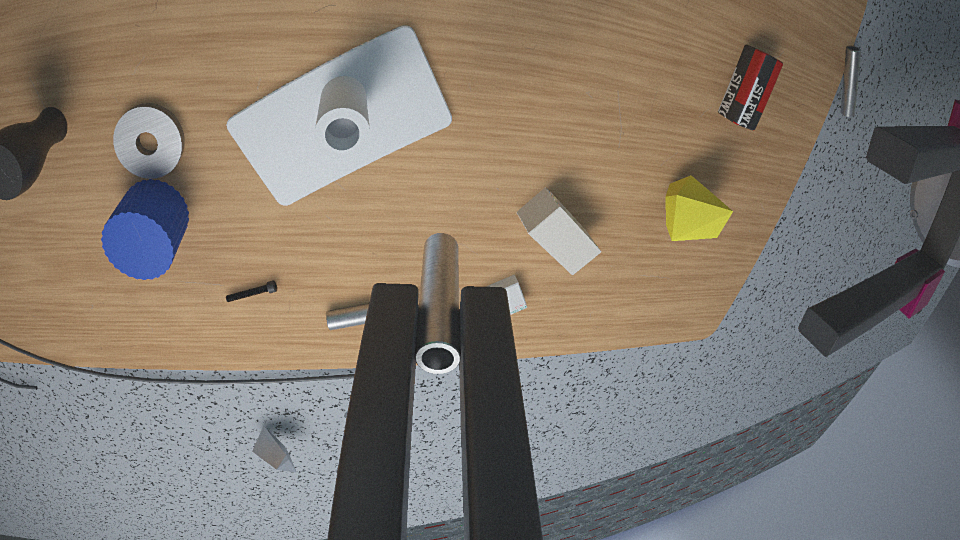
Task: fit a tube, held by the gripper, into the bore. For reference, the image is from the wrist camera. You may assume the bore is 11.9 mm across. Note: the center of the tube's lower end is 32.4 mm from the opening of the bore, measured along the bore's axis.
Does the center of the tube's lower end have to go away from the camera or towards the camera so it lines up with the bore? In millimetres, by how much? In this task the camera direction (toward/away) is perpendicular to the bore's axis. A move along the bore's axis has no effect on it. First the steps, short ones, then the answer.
Tip at (441, 247), bore at (342, 134)
Gap along the axis ≈ 32.4 mm
Pushed straight in, it lands at (425, 197)
Its miss has a component of 77.1 px away from the camera
Scale that way ≈ 2.52 px/mm
Offset = 77.1 / 2.52 = 30.6 mm
Answer: towards, 30.6 mm

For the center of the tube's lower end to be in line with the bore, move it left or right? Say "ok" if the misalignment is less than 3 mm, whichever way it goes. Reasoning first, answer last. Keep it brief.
Tip at (441, 247), bore at (342, 134)
Gap along the axis ≈ 32.4 mm
Pushed straight in, it lands at (425, 197)
Its miss has a component of 71.8 px right
Scale that way ≈ 2.83 px/mm
Offset = 71.8 / 2.83 = 25.4 mm
Answer: left

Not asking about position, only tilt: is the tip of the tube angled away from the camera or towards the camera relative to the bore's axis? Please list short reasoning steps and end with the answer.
If it were straight, the tube would be seen about 37° from end-on
It's seen about 32° from end-on
Its back end leans 37 - 32 = 5° towards the camera, so its tip points away from the camera
Answer: away

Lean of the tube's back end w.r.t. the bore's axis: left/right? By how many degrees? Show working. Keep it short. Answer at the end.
Tip at (441, 247)
30 mm back along its center line: (439, 307)
If it were straight, that would be at (461, 312)
The difference has a component of 21.1 px left
At about 3.73 px/mm, that's 21.1 / 3.73 = 5.7 mm
Its back end leans asin(5.7 / 30) = 11° that way, so its tip points right
Answer: left, 11°
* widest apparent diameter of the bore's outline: 35 px
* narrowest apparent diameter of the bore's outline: 32 px
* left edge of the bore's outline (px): (325, 137)
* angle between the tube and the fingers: 0°
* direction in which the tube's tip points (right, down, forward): [-0.05, -0.57, 0.82]
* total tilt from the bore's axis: 12°
